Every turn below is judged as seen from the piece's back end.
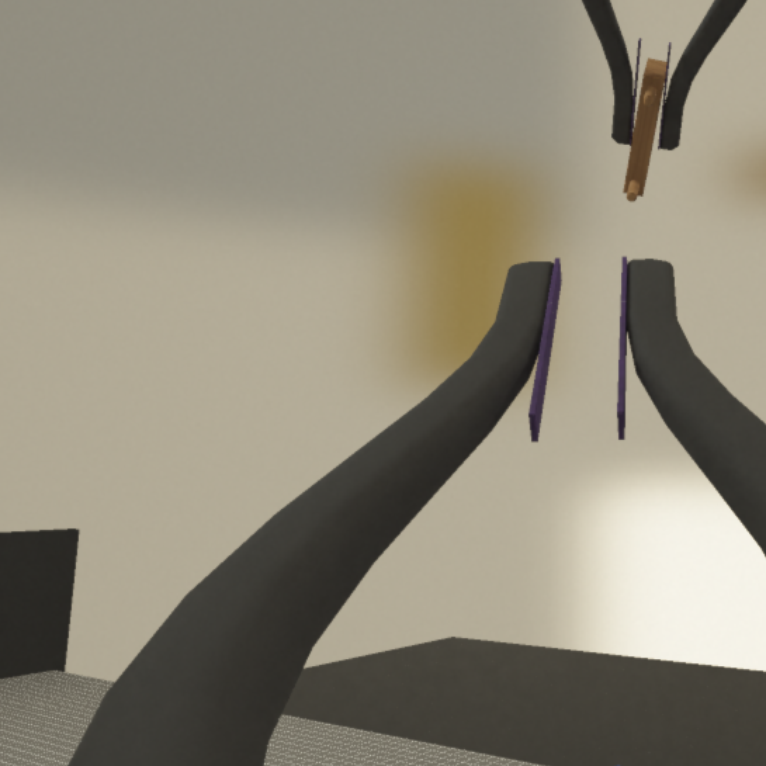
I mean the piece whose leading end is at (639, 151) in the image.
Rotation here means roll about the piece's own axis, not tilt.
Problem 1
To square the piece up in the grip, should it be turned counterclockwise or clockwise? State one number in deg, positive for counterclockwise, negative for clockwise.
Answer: -5
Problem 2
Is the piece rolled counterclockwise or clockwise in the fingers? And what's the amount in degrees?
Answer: Counterclockwise, 5 degrees
